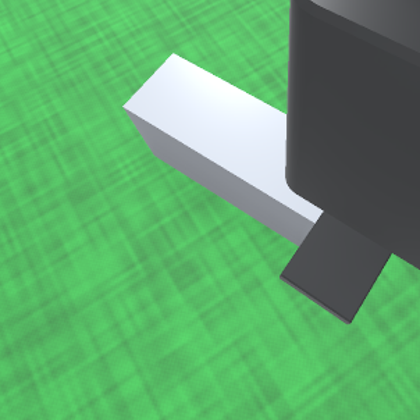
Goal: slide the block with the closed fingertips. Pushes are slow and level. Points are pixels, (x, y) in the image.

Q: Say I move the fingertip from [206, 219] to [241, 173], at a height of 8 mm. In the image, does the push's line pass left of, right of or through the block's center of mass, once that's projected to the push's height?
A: Through it

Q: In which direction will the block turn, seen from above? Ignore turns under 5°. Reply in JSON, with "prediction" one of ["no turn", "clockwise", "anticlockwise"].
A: {"prediction": "no turn"}
